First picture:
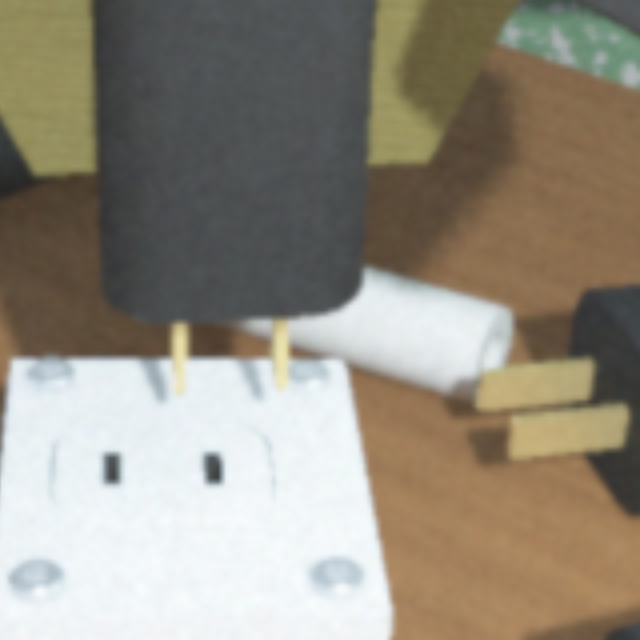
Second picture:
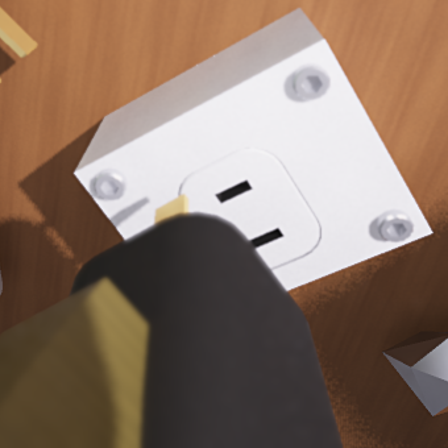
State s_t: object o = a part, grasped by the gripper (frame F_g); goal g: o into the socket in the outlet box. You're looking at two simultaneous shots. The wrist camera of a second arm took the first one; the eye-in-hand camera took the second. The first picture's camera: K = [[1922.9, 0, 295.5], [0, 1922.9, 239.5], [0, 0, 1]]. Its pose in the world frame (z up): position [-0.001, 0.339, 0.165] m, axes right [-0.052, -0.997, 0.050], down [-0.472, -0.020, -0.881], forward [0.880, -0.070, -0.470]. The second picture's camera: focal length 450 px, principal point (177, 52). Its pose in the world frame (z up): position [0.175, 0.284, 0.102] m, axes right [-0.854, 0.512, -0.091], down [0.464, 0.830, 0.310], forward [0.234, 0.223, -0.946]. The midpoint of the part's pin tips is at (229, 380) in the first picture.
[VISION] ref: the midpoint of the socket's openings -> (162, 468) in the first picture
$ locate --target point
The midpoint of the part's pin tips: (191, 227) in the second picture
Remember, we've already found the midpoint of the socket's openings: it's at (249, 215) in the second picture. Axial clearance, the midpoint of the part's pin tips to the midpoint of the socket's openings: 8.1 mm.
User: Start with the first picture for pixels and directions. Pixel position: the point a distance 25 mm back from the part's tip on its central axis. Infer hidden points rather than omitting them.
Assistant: (229, 211)
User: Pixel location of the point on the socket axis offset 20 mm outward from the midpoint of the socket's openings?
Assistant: (165, 331)
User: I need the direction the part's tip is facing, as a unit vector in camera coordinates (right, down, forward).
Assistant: [-0.02, 0.85, 0.52]
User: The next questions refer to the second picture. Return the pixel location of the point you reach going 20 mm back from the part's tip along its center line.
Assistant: (192, 324)
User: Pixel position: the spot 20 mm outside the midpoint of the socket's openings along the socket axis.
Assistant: (257, 298)
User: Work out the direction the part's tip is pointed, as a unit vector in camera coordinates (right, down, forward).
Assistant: [0.03, -0.31, 0.95]
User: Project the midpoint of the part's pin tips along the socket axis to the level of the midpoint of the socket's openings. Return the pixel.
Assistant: (194, 199)
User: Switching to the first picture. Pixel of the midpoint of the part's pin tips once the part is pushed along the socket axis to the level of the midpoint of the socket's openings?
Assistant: (227, 433)
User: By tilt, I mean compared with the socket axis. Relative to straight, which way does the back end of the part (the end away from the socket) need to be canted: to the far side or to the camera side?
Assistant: Far side
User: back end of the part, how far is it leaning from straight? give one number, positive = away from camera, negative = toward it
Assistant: -3°
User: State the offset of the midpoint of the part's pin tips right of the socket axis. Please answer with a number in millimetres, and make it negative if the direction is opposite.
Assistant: +8
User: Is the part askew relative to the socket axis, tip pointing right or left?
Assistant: right
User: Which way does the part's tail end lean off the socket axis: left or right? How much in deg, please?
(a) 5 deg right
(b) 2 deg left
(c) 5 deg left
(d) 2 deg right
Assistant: b
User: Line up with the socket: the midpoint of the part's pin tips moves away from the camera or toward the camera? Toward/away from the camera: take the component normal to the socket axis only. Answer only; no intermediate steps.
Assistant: toward
